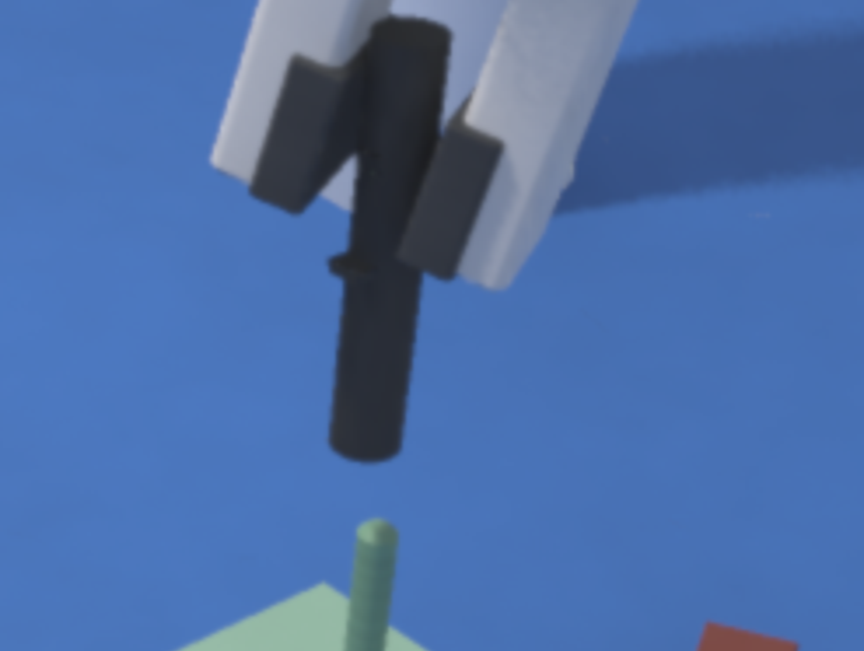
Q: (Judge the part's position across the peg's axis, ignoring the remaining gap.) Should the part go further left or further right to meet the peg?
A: right

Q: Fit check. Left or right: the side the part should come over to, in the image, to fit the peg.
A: Right

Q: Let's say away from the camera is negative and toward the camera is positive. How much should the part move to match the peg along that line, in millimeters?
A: -4 mm

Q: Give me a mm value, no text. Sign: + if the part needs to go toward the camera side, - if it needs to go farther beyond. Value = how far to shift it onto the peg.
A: -4

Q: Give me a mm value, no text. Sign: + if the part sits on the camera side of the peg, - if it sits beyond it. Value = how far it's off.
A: 4
